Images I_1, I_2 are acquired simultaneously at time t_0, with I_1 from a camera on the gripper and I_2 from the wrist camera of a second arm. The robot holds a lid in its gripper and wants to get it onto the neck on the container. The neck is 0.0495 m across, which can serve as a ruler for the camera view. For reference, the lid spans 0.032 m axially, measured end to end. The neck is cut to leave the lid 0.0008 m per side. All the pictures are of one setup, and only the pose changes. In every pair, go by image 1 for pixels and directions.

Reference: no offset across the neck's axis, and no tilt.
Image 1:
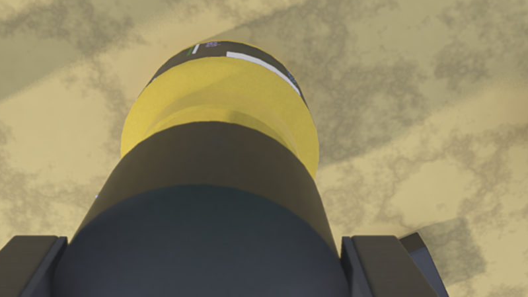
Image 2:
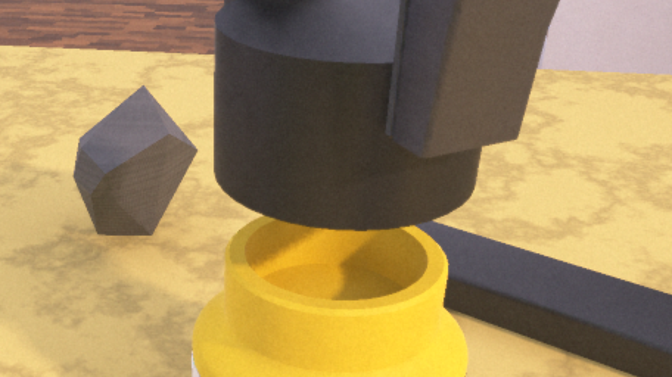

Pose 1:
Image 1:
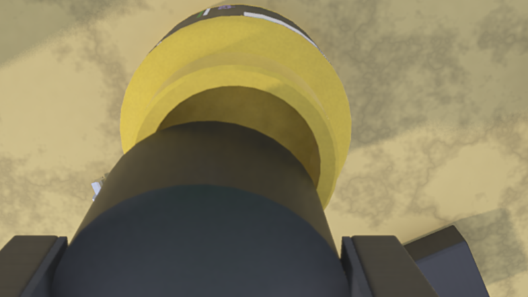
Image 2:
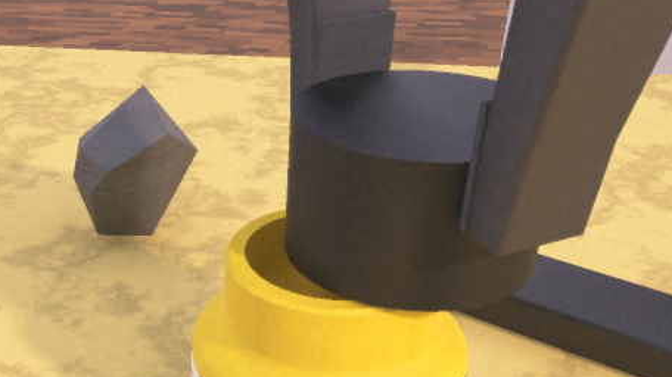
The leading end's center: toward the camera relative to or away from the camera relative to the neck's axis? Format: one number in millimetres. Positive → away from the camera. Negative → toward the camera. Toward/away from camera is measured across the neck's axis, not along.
15.3

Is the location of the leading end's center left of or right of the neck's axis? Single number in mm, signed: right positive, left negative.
-4.5

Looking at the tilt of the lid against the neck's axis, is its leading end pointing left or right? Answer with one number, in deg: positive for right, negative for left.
-1

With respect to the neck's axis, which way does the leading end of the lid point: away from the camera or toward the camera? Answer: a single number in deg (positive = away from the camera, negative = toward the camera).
0
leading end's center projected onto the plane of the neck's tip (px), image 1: (210, 224)
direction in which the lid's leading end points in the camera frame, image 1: [-0.02, -0.32, 0.95]
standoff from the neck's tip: 0.6 mm

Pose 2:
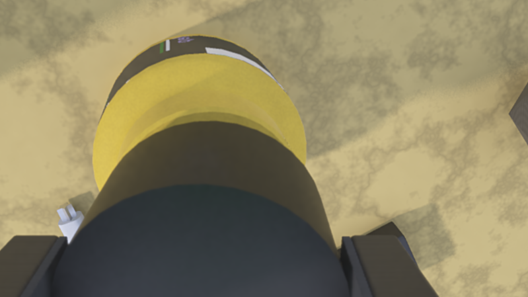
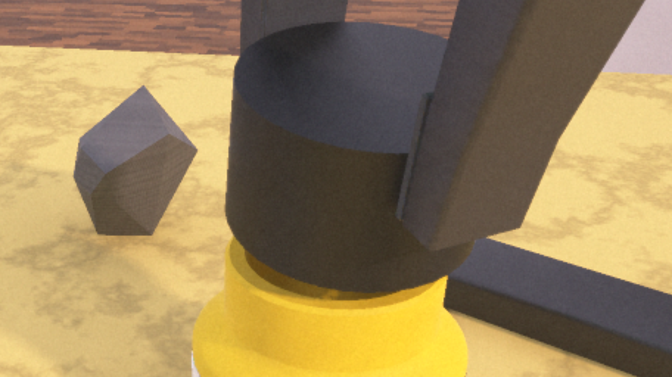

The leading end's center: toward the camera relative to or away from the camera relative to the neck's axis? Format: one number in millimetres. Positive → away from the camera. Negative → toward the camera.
2.5

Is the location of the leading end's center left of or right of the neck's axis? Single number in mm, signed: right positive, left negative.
-0.5

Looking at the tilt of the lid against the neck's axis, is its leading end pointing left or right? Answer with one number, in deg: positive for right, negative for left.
8

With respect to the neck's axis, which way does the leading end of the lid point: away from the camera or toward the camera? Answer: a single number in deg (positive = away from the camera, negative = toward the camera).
2
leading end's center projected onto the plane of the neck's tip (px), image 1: (208, 207)
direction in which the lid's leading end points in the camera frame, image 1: [0.00, -0.32, 0.95]
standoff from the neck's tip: 9.1 mm

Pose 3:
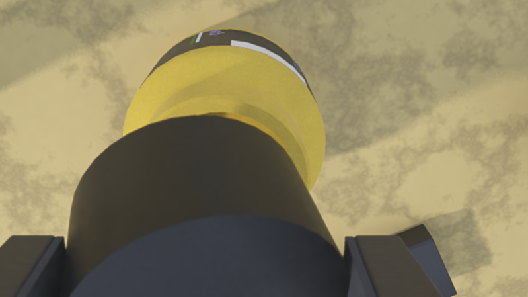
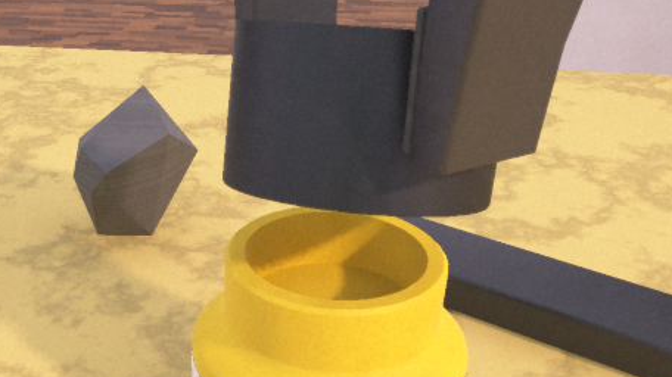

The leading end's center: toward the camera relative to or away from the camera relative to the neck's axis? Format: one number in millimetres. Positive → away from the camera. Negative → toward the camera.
-0.2

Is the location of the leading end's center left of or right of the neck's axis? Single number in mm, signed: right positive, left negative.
-6.4

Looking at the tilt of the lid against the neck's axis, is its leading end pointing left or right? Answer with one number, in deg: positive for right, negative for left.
-14

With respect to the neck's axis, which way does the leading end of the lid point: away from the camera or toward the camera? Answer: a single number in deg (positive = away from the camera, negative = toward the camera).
-9
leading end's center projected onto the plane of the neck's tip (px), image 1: (197, 178)
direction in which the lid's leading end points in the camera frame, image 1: [-0.22, -0.50, 0.84]
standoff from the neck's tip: 18.0 mm

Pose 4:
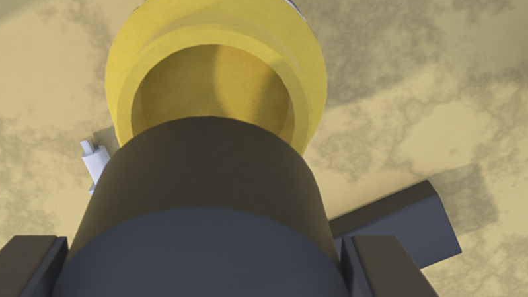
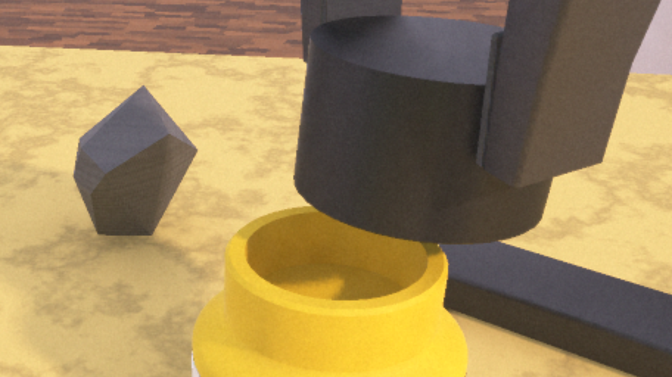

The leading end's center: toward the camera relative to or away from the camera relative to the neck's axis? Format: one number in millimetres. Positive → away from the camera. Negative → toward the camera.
19.0

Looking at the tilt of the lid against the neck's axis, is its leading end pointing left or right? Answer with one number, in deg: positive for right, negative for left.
-1

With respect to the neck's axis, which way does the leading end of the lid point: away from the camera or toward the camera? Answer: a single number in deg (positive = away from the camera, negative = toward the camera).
-4
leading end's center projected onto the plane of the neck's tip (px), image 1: (210, 190)
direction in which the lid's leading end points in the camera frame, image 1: [-0.03, -0.46, 0.89]
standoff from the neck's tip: 11.7 mm

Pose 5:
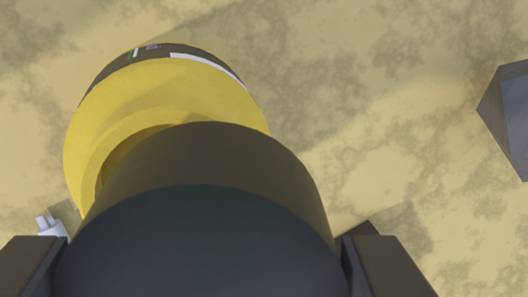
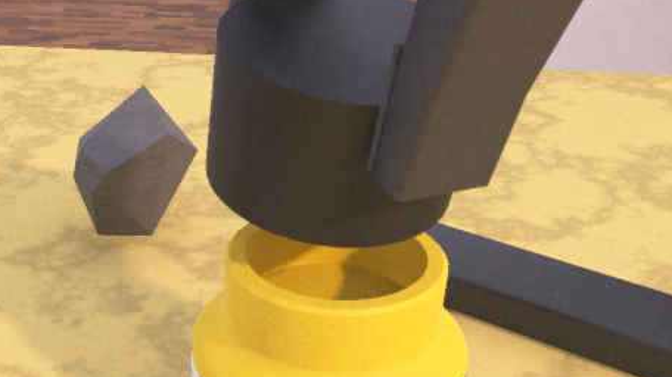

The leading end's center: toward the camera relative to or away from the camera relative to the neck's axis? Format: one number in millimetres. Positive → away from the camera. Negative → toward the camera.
2.3

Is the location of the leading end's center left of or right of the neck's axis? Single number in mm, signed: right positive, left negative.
8.8

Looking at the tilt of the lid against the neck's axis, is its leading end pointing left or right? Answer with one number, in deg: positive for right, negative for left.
9

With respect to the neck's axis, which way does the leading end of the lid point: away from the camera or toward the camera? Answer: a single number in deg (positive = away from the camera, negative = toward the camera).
0
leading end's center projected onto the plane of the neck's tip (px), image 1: (206, 198)
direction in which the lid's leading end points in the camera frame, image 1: [0.00, -0.32, 0.95]
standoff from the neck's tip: 14.7 mm
